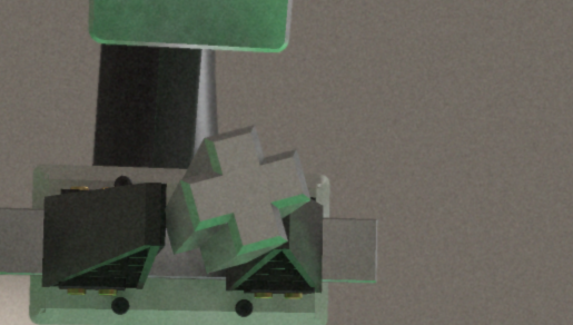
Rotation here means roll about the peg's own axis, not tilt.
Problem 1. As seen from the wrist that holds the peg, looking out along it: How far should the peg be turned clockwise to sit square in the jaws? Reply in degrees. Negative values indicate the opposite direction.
-17

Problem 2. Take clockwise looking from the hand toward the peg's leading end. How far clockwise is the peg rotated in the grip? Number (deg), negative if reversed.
+17

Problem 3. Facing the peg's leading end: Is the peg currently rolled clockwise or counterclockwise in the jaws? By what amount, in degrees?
17 degrees counterclockwise
